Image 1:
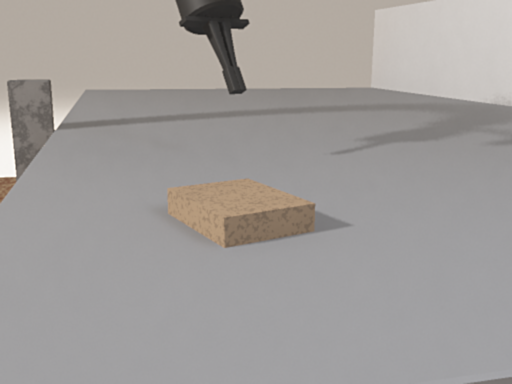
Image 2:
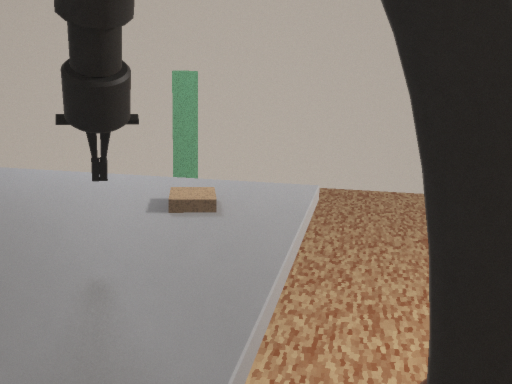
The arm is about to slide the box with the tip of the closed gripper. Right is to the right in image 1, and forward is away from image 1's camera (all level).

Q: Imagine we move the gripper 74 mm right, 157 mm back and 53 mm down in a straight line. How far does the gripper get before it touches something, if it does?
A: All the way
